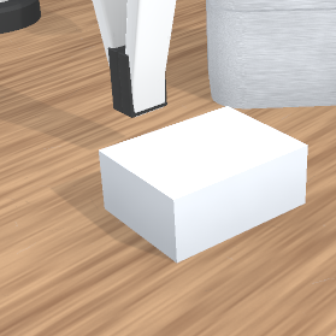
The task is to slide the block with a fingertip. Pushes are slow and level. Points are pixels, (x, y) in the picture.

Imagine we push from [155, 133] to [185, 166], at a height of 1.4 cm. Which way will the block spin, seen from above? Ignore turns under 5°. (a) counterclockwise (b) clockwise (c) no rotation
c
